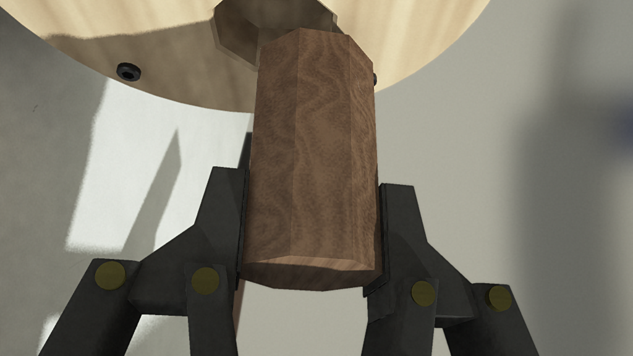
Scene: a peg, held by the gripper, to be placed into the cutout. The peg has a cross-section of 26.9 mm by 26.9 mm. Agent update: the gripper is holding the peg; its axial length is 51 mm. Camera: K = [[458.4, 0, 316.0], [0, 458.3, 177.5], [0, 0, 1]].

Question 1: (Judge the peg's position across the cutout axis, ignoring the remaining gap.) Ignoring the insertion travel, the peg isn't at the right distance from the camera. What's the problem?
It's too far from the camera.

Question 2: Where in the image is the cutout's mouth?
(273, 32)

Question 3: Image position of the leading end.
(313, 69)

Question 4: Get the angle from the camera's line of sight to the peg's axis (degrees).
51 deg

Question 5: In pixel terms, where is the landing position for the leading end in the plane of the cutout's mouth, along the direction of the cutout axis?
(314, 46)

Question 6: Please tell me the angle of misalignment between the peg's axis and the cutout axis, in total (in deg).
0 deg
